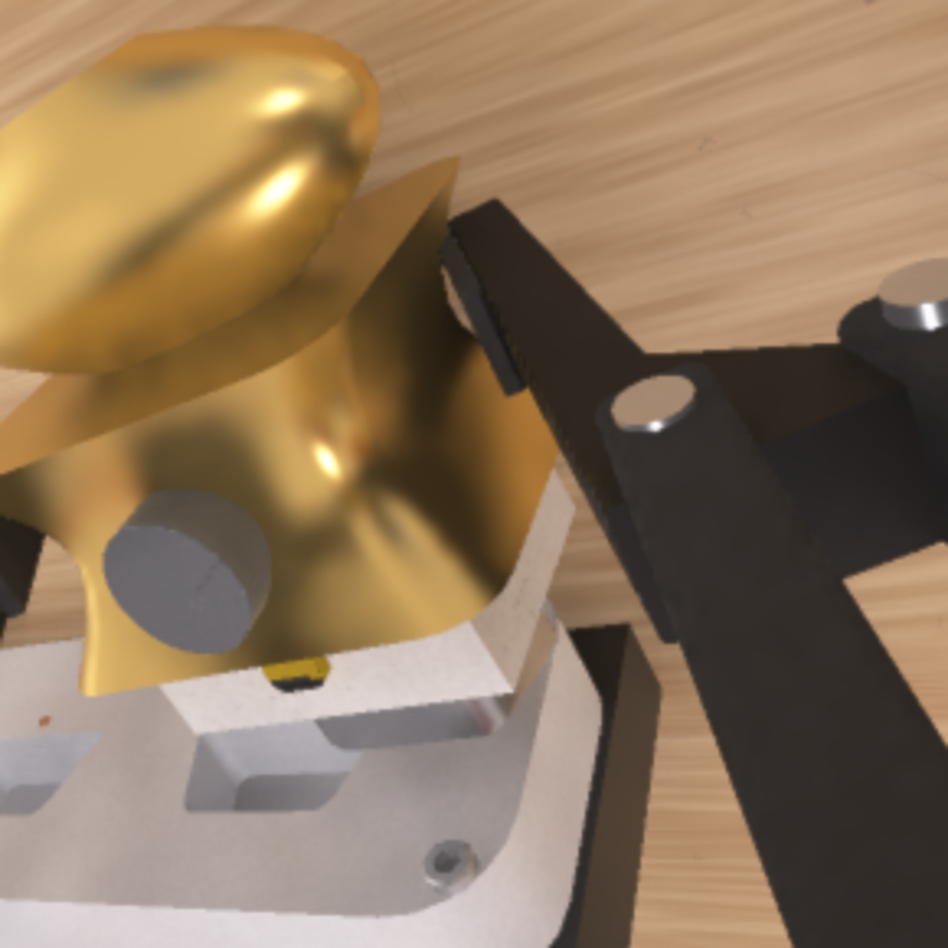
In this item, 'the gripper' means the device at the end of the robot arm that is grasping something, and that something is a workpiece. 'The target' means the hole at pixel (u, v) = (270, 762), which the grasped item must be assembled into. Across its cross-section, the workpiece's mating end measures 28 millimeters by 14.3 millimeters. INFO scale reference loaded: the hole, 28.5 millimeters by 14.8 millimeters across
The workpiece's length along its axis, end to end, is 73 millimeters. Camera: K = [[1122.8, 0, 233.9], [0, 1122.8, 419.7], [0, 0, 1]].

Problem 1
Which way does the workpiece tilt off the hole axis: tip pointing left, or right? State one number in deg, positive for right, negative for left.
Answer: 1.3

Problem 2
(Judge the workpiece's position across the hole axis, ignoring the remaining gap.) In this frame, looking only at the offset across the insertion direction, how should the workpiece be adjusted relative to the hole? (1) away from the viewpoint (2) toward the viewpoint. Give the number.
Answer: 1

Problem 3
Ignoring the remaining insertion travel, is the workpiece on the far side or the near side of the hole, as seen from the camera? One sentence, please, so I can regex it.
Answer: It is on the near side.

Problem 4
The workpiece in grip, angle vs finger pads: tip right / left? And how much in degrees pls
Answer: right, 4.3°

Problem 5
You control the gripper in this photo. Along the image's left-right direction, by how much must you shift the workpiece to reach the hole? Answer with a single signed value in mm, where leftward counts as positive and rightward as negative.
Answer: +20 mm

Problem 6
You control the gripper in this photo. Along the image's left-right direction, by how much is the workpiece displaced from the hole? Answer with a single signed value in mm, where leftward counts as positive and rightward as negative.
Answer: -20 mm

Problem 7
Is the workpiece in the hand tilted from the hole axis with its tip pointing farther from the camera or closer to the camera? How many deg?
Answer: closer, 5.8°

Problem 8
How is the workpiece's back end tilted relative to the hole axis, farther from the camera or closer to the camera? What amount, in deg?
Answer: farther, 5.8°

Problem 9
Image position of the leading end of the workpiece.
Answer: (430, 697)

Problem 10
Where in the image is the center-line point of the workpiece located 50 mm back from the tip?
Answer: (180, 315)

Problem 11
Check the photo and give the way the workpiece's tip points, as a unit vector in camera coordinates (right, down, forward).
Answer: [0.53, 0.80, 0.28]

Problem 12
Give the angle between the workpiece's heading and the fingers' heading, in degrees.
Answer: 97.1°

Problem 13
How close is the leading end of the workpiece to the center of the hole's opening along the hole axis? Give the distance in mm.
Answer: 9 mm

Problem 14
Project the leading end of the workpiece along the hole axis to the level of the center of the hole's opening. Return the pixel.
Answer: (463, 751)

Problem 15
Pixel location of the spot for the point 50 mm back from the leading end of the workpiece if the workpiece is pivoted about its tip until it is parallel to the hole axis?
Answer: (201, 316)

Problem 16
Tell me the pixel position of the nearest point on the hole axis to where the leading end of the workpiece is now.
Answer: (237, 714)
